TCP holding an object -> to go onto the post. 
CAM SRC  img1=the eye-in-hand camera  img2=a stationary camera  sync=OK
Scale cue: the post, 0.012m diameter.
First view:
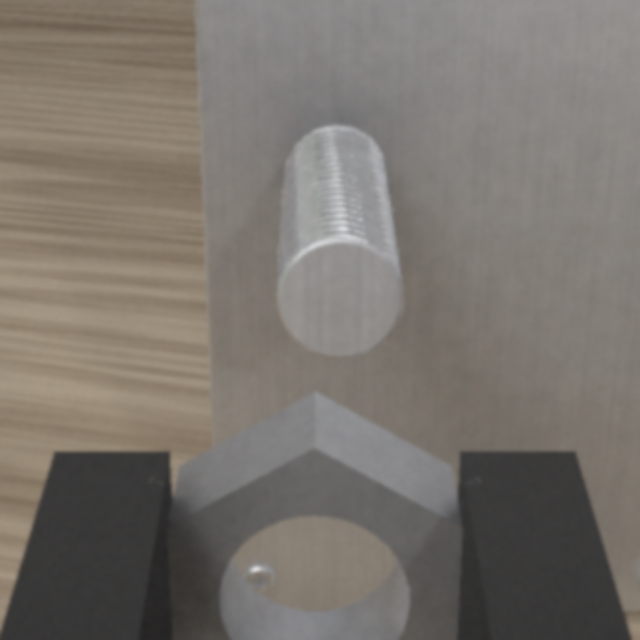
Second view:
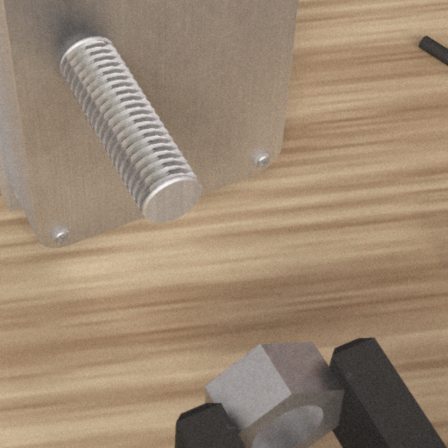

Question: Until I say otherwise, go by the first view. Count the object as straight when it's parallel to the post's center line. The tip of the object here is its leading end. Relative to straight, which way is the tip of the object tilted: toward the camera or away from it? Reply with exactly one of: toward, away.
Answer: away

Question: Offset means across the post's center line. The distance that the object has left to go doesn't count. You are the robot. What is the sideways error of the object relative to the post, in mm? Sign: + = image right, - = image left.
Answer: -2 mm

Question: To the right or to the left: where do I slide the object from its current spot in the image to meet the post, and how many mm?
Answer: To the right, 2 mm

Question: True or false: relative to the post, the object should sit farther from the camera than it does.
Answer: False

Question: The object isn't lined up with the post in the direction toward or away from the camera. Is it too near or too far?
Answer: Too far
